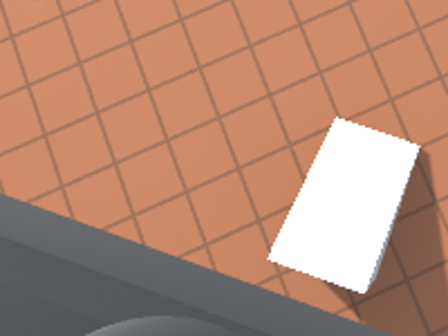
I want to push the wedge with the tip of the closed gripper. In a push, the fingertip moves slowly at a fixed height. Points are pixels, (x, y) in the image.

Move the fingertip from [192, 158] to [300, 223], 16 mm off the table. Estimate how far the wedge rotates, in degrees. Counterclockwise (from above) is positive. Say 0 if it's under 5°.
14
